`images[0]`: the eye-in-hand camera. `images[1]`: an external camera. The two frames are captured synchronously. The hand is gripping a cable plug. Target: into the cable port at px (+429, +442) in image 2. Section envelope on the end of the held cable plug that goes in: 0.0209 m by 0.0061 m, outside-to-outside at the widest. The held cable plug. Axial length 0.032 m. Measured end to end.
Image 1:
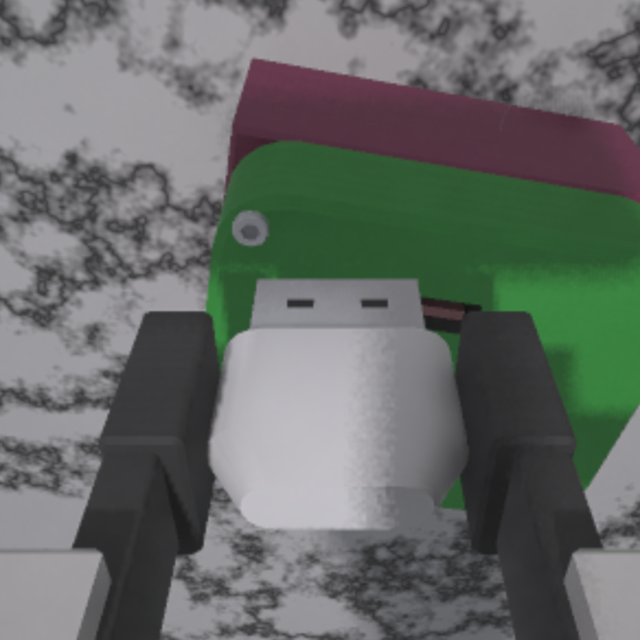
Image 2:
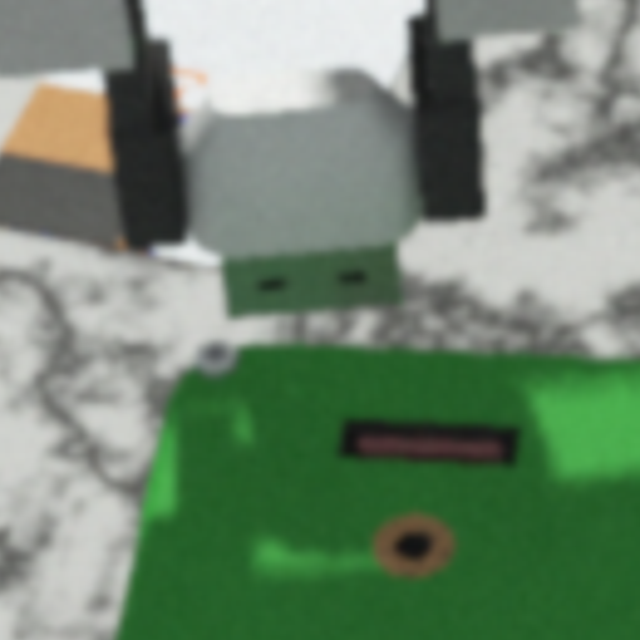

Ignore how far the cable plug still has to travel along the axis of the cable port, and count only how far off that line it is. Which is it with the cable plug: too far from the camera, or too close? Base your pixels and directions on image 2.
Too far from the camera, 13.2 mm.
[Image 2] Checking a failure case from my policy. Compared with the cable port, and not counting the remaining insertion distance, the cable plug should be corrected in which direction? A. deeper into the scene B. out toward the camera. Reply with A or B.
B
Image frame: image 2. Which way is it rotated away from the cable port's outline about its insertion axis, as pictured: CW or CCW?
CCW
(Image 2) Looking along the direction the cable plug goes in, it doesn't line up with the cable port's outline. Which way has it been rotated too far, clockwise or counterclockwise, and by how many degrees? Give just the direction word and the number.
counterclockwise 11
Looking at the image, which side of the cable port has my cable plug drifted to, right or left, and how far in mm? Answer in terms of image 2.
Left, 12.0 mm
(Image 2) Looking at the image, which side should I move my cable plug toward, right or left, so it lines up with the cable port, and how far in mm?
Right, 12.0 mm
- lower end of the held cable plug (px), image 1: (337, 296)
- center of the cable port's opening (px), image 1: (413, 311)
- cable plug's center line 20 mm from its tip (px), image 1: (337, 409)
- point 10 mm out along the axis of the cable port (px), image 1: (419, 355)
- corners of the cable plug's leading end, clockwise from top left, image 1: (257, 277), (417, 277), (414, 314), (260, 314)
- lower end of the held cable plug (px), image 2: (313, 295)
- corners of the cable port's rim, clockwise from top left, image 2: (343, 417), (521, 425), (516, 466), (336, 458)
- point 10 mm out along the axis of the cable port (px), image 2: (424, 383)
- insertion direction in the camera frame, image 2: [0.05, 0.70, 0.71]
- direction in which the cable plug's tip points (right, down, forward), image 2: [0.05, 0.70, 0.71]
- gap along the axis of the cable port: 12.8 mm
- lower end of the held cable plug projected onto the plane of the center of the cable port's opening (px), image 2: (321, 370)
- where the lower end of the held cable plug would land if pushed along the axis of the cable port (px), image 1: (337, 242)
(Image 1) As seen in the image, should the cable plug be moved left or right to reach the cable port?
Right
